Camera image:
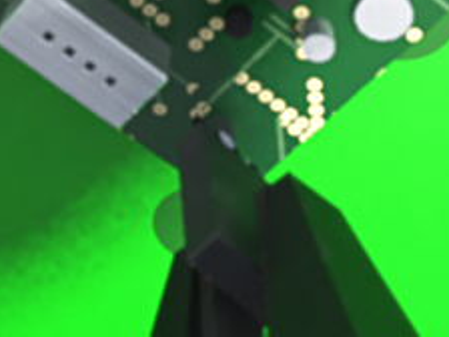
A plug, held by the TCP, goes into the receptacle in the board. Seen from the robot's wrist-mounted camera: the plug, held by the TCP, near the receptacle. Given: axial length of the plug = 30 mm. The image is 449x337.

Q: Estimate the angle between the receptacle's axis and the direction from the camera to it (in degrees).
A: 36°
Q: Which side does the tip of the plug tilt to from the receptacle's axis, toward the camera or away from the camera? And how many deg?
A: away, 11°
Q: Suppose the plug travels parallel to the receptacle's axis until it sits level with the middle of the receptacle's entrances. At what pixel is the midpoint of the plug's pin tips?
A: [225, 134]
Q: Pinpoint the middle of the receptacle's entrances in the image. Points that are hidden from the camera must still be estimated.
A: [79, 60]
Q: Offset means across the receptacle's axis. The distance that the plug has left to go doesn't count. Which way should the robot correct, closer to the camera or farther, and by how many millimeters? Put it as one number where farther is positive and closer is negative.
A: -7.5 mm
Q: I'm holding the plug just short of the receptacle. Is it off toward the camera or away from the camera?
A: It's off away from the camera.
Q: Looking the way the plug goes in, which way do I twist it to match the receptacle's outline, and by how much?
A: Counterclockwise, 6°
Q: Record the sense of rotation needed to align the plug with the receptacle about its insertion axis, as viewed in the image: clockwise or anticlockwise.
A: anticlockwise
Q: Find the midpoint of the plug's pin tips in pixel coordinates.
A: [225, 142]
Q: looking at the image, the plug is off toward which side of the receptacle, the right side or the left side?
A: the right side
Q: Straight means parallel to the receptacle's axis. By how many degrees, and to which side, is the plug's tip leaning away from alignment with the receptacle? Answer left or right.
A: 6 degrees, left
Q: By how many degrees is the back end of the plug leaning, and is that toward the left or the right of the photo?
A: 6°, toward the right.
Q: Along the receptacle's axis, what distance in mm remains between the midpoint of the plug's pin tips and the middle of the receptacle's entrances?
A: 1.7 mm
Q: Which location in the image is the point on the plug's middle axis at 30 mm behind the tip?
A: [252, 288]
